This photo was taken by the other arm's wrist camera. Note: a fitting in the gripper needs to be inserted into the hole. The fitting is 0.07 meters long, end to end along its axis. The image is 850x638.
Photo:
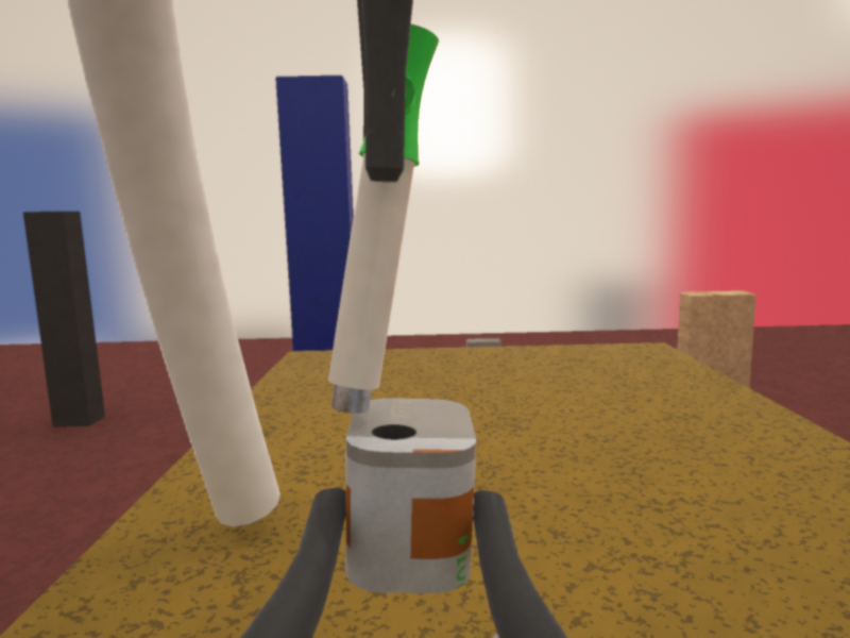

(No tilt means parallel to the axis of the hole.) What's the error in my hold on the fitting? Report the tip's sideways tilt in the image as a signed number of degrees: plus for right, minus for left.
-8°
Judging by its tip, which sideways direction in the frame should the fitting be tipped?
Right
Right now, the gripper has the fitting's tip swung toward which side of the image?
Left
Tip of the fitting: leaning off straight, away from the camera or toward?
Toward
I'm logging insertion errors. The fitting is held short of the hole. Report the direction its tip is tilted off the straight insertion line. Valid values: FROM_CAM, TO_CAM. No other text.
TO_CAM
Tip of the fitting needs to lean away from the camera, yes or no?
Yes
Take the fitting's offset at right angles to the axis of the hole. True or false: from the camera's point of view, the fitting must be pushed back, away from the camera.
False
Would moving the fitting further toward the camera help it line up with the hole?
Yes
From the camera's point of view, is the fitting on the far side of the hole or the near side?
The far side
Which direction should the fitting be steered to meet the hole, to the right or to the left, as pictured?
It should be steered to the right.
